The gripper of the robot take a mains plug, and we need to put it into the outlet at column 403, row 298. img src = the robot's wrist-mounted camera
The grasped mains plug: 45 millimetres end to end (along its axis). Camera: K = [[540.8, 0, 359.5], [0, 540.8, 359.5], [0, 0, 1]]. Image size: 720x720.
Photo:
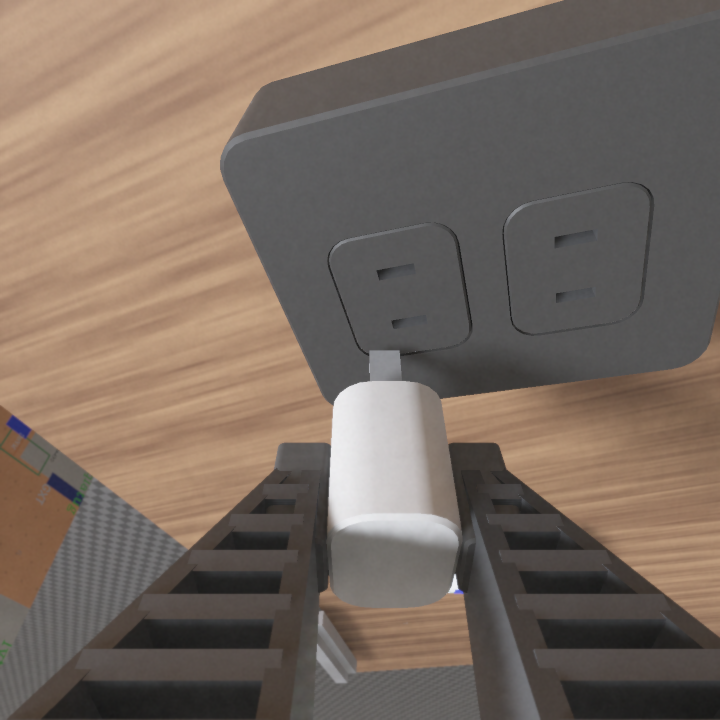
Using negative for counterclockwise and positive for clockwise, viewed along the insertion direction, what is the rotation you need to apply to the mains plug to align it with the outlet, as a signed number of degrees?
-15°

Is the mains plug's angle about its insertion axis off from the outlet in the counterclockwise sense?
No.

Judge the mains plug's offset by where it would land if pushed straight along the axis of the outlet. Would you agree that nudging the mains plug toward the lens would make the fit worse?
No

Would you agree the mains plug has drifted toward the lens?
No

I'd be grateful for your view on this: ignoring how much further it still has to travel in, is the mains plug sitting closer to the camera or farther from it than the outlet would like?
farther

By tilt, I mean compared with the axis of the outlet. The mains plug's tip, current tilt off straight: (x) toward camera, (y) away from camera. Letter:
y

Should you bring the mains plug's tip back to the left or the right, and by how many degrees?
The right, 4°

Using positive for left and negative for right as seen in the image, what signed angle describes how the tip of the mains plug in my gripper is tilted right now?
4°

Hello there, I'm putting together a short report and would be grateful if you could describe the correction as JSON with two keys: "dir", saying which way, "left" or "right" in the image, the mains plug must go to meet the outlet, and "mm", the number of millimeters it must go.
{"dir": "right", "mm": 3.6}

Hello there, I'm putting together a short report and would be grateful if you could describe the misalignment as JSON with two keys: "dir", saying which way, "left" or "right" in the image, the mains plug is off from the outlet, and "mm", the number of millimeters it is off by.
{"dir": "left", "mm": 3.6}
